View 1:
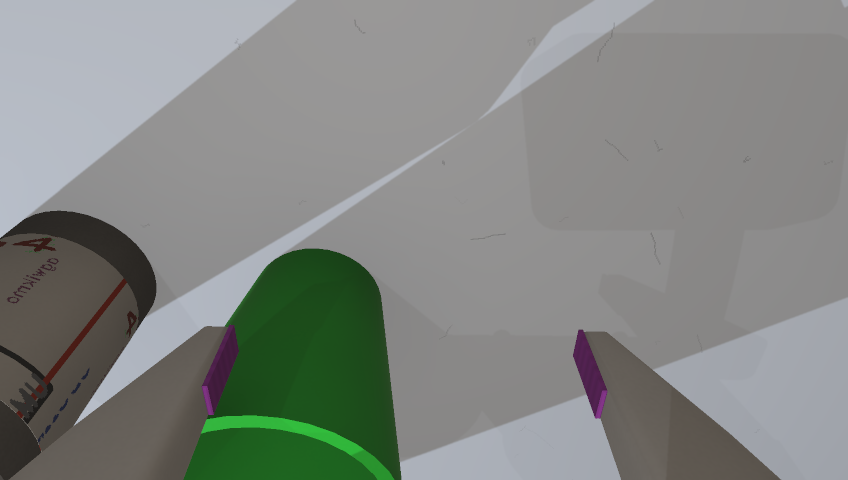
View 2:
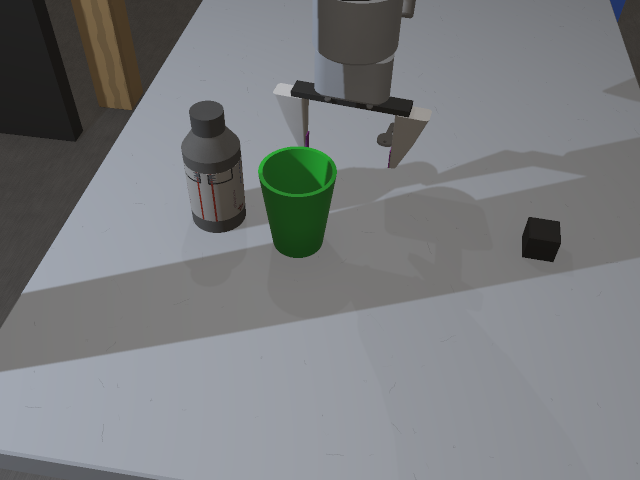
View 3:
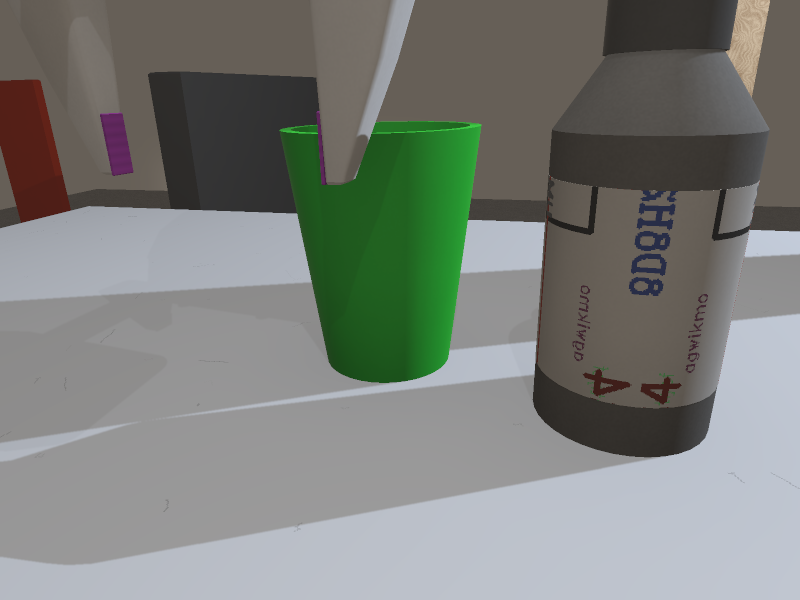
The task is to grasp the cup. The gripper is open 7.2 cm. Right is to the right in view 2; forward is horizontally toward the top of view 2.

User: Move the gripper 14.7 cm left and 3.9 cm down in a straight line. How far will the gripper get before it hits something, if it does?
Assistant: About 4.6 cm
